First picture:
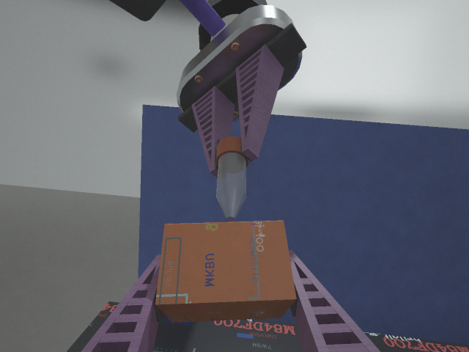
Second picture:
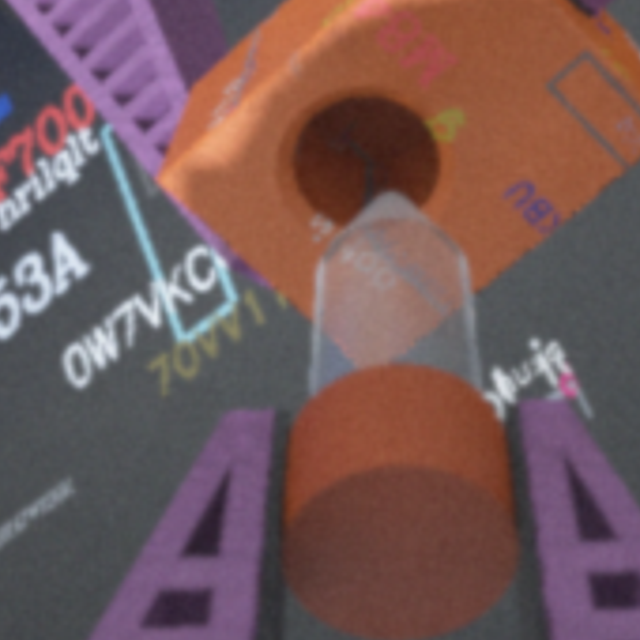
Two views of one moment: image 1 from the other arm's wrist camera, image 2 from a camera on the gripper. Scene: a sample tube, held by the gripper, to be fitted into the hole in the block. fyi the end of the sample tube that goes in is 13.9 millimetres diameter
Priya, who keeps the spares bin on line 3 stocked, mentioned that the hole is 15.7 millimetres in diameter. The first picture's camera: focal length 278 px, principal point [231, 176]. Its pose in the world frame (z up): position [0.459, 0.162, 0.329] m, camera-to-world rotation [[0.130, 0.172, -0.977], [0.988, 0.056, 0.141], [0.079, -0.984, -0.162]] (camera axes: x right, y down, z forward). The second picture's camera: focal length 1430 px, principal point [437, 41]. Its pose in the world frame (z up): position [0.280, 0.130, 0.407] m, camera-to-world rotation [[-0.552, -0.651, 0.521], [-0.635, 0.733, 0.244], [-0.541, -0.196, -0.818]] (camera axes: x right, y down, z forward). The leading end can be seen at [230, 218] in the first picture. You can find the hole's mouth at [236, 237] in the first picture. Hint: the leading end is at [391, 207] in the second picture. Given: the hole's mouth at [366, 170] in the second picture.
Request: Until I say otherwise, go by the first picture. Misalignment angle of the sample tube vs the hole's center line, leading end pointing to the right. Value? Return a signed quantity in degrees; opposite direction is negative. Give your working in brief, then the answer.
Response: Leading end at [230, 218]
30 mm back along its center line: [232, 168]
If it were straight, that would be at [228, 164]
The difference has a component of 3.4 px to the right
At about 2.01 px/mm, that's 3.4 / 2.01 = 1.7 mm
Its rear end leans asin(1.7 / 30) = 3° that way, so its leading end points to the left
Answer: -3
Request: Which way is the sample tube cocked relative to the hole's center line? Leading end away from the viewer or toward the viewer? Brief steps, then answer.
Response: Leading end at [230, 218]
30 mm back along its center line: [232, 168]
If it were straight, that would be at [228, 164]
The difference has a component of 3.9 px away from the viewer
At about 1.24 px/mm, that's 3.9 / 1.24 = 3.1 mm
Its rear end leans asin(3.1 / 30) = 6° that way, so its leading end points toward the viewer
Answer: Toward
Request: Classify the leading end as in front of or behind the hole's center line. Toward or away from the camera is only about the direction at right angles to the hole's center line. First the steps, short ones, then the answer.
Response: The first picture: leading end at [230, 218], hole at [236, 237]
The second picture: leading end at [391, 207], hole at [366, 170]
Let g be the gap along the axis, d the offset away from the first picture's camera, and s the offset to the right in the first picture
s ≈ -2.2 mm
In the first picture it looks 7.8 mm out along the axis: 0.92 g - 0.4 d = 7.8
In the second picture it looks 3.5 mm out along the axis: 0.41 g + 0.64 d + 0.65 s = 3.5
Solving: g = 9.3 mm, d = 1.8 mm
Answer: Behind
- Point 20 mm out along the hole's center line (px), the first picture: [234, 195]
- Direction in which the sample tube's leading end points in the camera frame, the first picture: [-0.02, 0.74, -0.67]
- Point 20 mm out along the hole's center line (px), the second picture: [359, 261]
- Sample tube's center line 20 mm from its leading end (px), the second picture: [394, 334]
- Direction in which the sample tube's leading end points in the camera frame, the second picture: [-0.04, -0.44, 0.90]
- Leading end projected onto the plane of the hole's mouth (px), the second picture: [392, 168]
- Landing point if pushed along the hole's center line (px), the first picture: [231, 239]
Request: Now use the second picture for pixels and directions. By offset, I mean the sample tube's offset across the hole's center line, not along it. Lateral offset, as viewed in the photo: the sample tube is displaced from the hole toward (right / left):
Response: Right
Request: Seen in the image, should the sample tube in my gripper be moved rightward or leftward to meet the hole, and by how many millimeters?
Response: Leftward, 2.7 mm
